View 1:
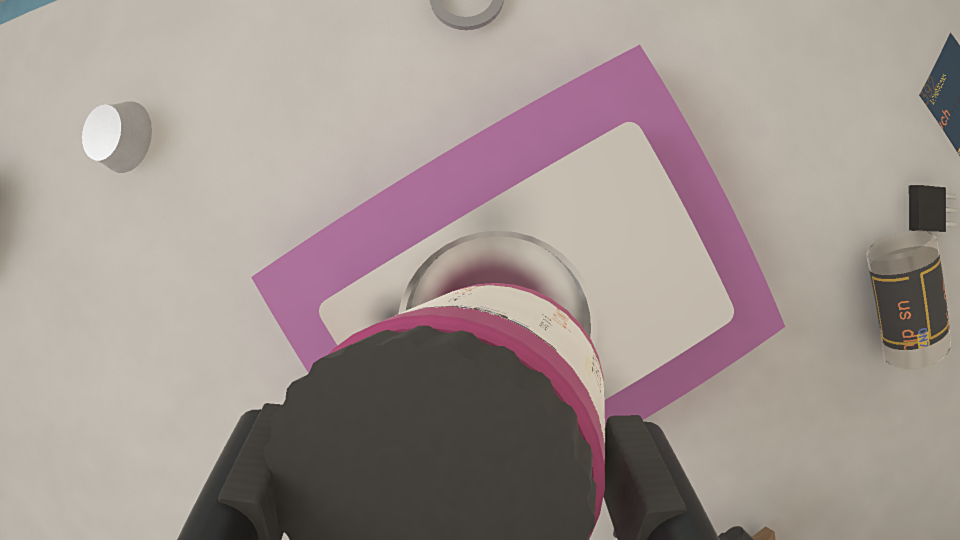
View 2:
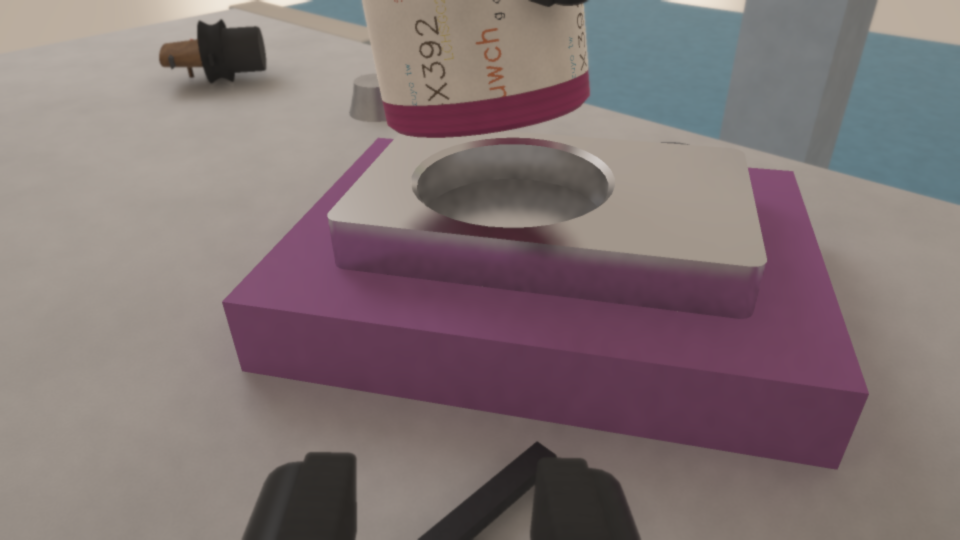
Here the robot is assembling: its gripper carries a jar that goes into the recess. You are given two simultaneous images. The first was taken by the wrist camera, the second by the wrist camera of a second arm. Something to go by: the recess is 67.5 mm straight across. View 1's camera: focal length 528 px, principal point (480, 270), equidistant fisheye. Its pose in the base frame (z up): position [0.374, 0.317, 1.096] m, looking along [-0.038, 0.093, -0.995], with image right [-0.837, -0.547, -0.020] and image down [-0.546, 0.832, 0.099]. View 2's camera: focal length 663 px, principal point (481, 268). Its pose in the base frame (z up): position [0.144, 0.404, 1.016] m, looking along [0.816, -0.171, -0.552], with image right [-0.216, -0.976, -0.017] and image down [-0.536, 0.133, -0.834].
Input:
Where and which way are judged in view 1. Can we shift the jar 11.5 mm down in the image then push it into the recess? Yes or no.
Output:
No. That move goes the wrong way. Tilt the jar's rear end 12° right, pivoting on its leading end. Shift the jar 11.5 mm up in the image. Then push it straight in.
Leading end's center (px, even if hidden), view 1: (497, 387)
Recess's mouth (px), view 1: (497, 332)
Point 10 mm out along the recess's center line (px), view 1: (497, 338)
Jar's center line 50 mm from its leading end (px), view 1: (454, 451)
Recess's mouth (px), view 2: (512, 176)
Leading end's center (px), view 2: (488, 111)
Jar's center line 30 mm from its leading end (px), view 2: (474, 12)
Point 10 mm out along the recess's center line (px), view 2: (512, 150)
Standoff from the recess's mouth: 26.8 mm
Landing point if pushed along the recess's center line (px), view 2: (489, 187)
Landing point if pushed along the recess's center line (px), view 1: (496, 363)
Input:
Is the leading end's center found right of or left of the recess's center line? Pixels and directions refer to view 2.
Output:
Left
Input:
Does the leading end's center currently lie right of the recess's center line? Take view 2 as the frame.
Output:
No
